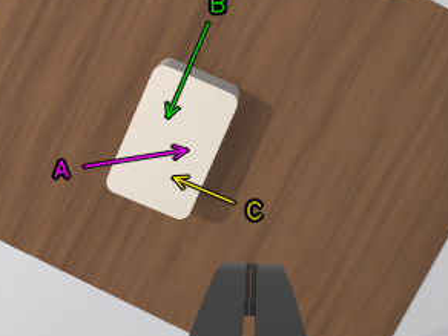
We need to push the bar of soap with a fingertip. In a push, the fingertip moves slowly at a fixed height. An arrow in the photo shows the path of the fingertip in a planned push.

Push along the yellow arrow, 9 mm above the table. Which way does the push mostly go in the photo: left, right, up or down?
left

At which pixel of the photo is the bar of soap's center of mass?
[174, 136]

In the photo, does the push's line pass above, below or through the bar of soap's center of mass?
Below it

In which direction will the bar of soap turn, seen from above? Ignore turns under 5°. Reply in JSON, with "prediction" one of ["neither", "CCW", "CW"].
{"prediction": "CW"}
